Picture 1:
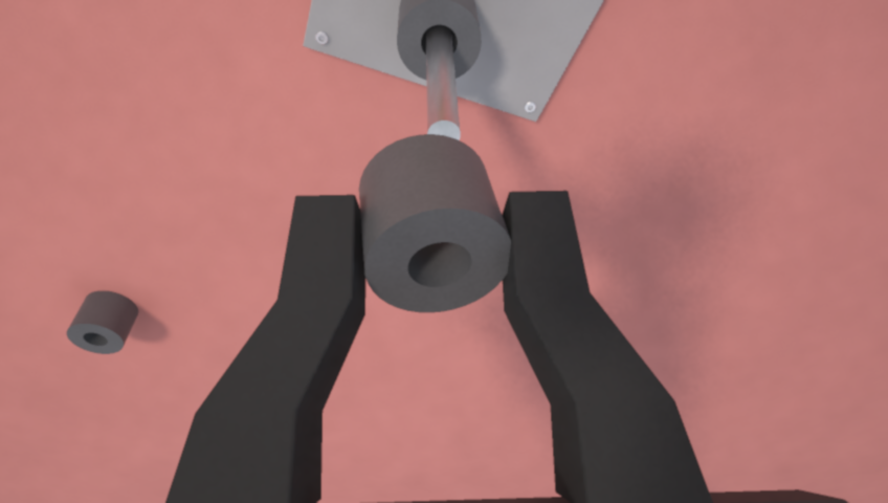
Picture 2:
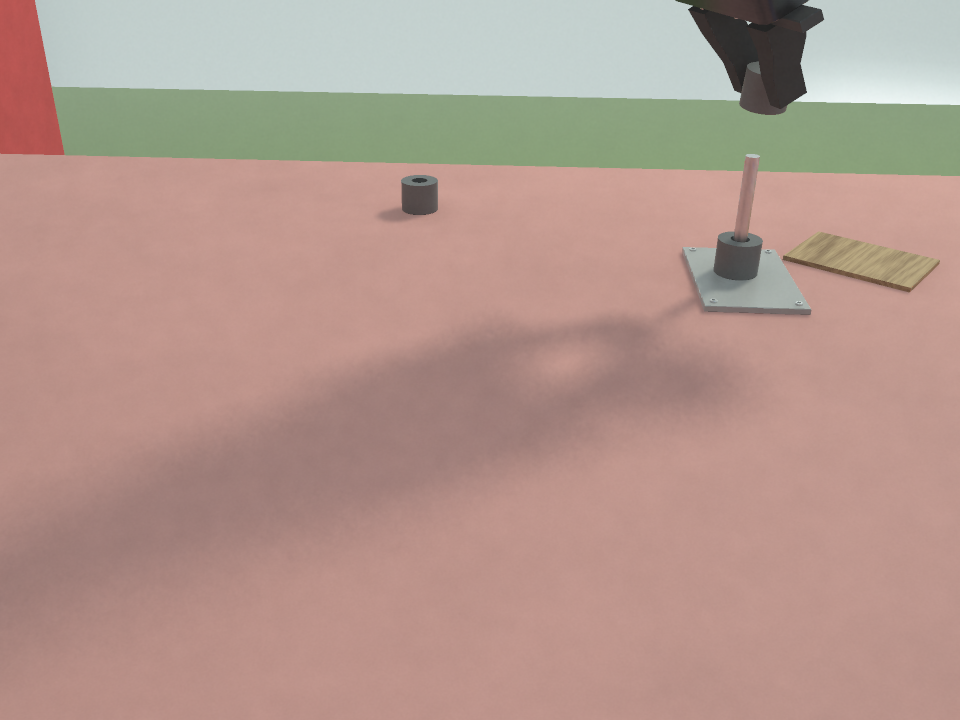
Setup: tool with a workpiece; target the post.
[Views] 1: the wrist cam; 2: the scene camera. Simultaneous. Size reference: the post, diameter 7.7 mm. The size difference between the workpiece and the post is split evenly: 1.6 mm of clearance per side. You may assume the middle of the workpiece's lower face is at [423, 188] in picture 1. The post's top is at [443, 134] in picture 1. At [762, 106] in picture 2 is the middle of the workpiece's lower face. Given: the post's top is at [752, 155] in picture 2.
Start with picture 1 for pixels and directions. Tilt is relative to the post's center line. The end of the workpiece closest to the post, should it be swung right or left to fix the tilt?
It should be swung right.
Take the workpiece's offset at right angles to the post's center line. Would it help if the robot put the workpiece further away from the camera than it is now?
Yes
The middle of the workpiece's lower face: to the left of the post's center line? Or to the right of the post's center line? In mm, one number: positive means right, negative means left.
-5
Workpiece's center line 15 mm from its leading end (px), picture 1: [435, 242]
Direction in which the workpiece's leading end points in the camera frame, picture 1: [-0.16, -0.70, 0.69]
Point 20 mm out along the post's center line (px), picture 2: [758, 119]
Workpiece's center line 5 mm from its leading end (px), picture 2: [764, 97]
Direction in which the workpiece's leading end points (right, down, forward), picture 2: [-0.04, 0.82, 0.57]
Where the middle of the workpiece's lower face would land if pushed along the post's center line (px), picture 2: [755, 153]
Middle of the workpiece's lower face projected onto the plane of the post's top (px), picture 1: [423, 118]
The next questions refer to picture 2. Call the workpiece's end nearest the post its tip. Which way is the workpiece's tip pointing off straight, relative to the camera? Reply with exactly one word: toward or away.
away
